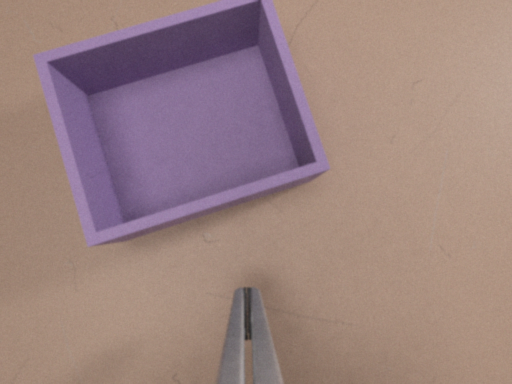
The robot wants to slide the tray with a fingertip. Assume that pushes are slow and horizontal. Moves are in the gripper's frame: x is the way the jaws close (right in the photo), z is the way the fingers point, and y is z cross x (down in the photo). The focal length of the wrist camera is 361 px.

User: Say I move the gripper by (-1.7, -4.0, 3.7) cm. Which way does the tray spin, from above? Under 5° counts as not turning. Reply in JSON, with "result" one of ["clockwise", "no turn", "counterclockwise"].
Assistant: {"result": "no turn"}

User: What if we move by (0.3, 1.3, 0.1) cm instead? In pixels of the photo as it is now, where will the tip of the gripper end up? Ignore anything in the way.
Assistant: (255, 307)

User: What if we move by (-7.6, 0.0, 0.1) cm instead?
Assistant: (50, 295)

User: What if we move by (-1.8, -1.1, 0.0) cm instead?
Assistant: (196, 273)

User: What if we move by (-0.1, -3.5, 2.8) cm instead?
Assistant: (241, 175)

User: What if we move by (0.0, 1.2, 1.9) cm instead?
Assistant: (246, 272)

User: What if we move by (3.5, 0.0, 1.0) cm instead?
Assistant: (329, 266)
